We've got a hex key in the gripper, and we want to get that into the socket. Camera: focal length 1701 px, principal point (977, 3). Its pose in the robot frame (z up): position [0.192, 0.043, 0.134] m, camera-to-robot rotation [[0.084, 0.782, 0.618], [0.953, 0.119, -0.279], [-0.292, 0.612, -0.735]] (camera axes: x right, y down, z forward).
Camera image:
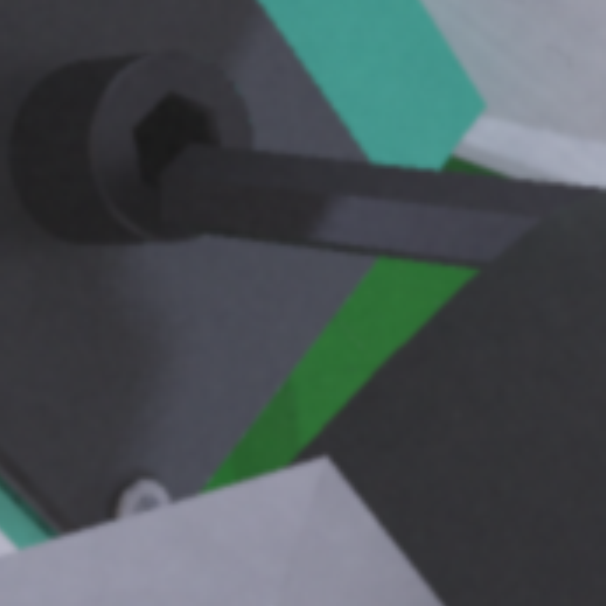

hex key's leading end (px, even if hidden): (188, 187)
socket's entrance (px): (179, 146)
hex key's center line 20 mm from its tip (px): (362, 208)
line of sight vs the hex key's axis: 46°
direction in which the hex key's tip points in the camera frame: [-0.94, -0.06, 0.34]

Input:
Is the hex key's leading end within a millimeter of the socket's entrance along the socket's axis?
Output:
yes
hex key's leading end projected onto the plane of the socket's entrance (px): (182, 188)

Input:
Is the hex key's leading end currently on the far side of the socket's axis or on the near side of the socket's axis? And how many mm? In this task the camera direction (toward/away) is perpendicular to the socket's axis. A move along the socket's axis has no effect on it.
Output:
0.3 mm to the far side

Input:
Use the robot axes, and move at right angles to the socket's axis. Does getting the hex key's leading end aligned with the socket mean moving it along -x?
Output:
yes

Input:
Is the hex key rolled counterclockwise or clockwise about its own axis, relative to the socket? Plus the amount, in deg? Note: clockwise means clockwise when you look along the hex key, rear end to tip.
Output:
1° clockwise

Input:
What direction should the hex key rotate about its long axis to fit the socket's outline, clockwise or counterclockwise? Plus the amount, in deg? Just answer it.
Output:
1° counterclockwise

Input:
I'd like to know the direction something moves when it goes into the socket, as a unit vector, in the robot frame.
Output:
[0.26, -0.97, 0.00]

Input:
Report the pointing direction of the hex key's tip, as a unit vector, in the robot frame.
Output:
[0.09, -1.00, -0.01]

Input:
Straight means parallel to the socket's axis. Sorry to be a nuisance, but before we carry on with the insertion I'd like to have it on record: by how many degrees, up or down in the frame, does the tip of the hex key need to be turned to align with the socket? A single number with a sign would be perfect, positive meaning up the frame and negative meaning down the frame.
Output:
-8°

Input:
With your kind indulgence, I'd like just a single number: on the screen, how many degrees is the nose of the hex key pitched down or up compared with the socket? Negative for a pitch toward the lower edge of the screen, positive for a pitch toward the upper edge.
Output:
+8°

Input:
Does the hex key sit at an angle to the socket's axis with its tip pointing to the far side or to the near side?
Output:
near side

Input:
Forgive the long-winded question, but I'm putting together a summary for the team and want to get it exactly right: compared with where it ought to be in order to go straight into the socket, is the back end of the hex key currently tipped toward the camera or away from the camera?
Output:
Away
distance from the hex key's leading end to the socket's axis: 4.0 mm
